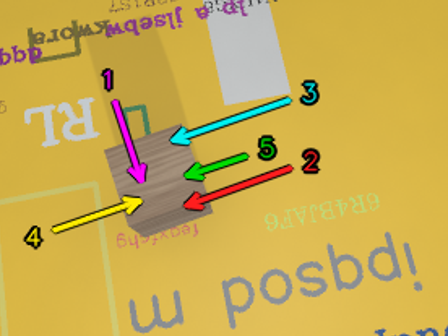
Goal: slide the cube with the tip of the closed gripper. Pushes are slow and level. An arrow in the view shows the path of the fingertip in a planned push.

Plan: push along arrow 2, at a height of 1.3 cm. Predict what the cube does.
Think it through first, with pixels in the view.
The push goes from [290, 168] to [187, 205].
In the view, it goes mostly left.
The center of mass is at [162, 183].
The push's line passes below the center of mass.
Pushing left, below the center of mass, turns it clockwise.
Answer: It slides, and turns clockwise by about 35° (seen from above).
